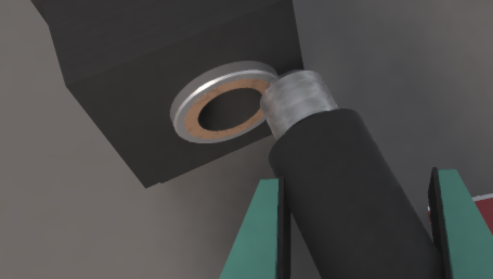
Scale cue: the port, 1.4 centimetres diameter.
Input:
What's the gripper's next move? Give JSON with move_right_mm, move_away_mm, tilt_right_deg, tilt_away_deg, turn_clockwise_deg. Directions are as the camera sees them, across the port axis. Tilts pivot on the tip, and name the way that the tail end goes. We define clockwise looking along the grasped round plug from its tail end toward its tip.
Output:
{"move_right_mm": -12.4, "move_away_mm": 2.7, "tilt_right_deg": 0, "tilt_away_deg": 0, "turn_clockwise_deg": 0}
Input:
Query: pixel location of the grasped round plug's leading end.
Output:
x=287, y=85
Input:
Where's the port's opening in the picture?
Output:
x=231, y=109
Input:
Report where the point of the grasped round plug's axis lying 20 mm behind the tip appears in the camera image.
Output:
x=329, y=167
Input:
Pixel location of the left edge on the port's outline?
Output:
x=199, y=125
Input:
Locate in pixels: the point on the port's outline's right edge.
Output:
x=262, y=94
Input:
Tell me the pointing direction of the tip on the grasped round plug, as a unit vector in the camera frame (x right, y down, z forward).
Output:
[-0.44, -0.74, 0.50]
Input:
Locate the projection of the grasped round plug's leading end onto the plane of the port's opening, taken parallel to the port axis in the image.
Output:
x=283, y=77
